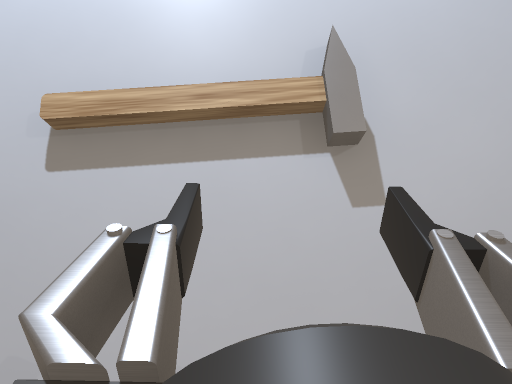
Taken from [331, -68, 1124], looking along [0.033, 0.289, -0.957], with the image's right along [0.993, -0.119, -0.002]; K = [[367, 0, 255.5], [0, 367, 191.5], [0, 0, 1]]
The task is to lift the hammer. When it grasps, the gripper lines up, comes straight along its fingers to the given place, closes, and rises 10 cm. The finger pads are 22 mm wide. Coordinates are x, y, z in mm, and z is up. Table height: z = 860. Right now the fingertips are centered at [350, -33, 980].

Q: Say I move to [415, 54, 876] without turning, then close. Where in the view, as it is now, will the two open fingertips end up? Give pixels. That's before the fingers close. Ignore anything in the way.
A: [298, 121] and [396, 122]

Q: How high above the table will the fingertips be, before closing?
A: 16 mm

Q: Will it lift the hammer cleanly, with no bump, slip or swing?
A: Yes.

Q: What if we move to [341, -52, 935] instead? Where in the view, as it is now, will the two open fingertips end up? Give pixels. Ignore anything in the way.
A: [197, 267] and [344, 270]

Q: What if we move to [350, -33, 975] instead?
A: [203, 210] and [380, 213]
